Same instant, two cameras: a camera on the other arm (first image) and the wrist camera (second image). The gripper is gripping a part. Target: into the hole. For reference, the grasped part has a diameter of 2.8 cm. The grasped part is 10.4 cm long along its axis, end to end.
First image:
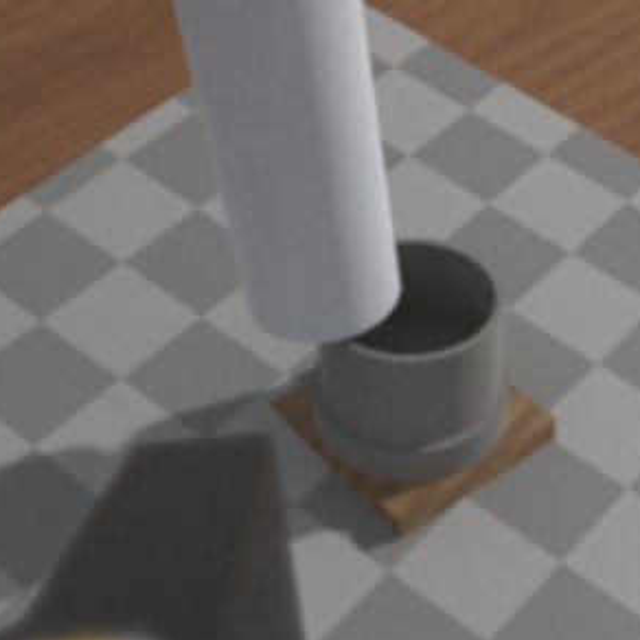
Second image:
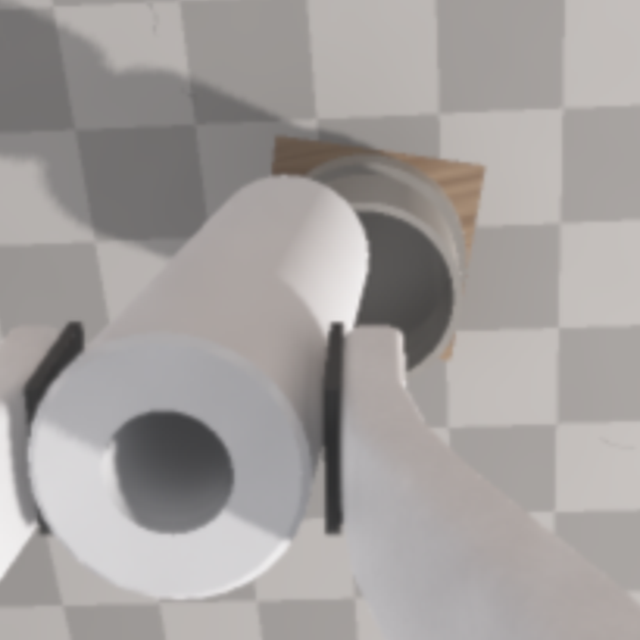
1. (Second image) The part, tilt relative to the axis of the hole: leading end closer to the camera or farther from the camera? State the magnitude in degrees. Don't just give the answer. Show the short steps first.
Leading end at (287, 256)
50 mm back along its center line: (246, 330)
If it were straight, that would be at (261, 360)
The difference has a component of 27.1 px closer to the camera
At about 6.78 px/mm, that's 27.1 / 6.78 = 4.0 mm
Its back end leans asin(4.0 / 50) = 5° that way, so its leading end points farther from the camera
So: farther, 5°
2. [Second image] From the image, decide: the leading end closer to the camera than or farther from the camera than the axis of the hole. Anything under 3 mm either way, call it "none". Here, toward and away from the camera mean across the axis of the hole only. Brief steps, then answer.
The second image: leading end at (287, 256), hole at (363, 298)
The first image: leading end at (323, 293), hole at (409, 296)
Let g be the gap along the axis, d the offset away from the second image's camera, and s the offset to the right in the second image
s ≈ -14.4 mm
In the second image it looks -6.7 mm out along the axis: 0.32 g + 0.94 d + 0.09 s = -6.7
In the first image it looks 0.8 mm out along the axis: 0.77 g - 0.49 d + 0.41 s = 0.8
Solving: g = 4.1 mm, d = -7.2 mm
So: closer
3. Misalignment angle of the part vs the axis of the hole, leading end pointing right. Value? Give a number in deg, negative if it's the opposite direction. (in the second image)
3
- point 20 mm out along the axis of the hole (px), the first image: (408, 206)
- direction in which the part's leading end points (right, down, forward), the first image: [0.09, 0.66, 0.75]
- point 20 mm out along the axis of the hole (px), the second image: (361, 337)
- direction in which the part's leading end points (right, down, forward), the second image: [0.05, -0.31, 0.95]
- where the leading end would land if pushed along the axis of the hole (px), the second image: (289, 249)
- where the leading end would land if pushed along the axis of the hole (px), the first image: (324, 310)
